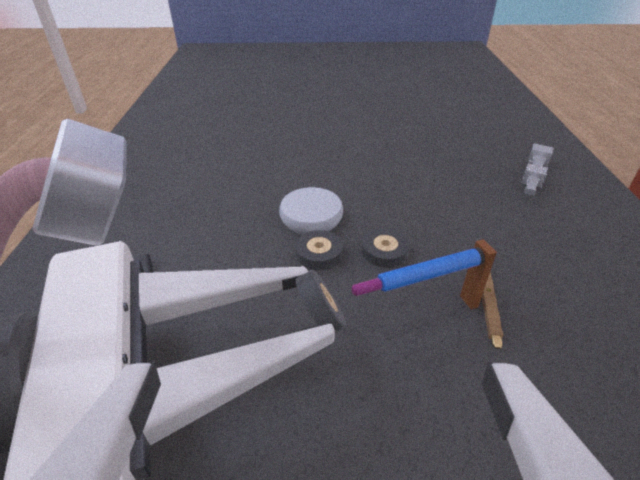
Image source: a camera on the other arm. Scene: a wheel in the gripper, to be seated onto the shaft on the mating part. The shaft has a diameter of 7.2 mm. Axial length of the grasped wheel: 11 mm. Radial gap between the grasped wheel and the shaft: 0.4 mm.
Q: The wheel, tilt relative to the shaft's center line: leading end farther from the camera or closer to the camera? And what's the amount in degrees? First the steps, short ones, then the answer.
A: If it were straight, the wheel would be seen about 76° from end-on
It's seen about 98° from end-on
Its back end leans 98 - 76 = 22° farther from the camera, so its leading end points closer to the camera
Answer: 22° closer
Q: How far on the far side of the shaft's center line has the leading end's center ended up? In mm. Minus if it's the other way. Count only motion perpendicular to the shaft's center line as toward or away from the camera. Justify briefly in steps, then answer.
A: Leading end at (329, 297), shaft at (352, 291)
Gap along the axis ≈ 17.6 mm
Pushed straight on, it lands at (356, 289)
Its miss has a component of 4.1 px closer to the camera
Scale that way ≈ 0.5 px/mm
Offset = 4.1 / 0.5 = 8.2 mm
Answer: -8.2
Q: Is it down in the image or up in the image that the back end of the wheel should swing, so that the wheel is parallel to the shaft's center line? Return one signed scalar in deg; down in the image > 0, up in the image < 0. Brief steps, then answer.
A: Leading end at (329, 297)
10 mm back along its center line: (314, 306)
If it were straight, that would be at (312, 301)
The difference has a component of 4.6 px down in the image
At about 1.73 px/mm, that's 4.6 / 1.73 = 2.7 mm
Its back end leans asin(2.7 / 10) = 16° that way, so its leading end points up in the image
Answer: -16
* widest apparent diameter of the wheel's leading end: 66 px
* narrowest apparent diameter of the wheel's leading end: 9 px
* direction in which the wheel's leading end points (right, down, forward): [0.85, -0.53, -0.08]
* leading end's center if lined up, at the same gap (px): (326, 298)
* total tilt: 27°
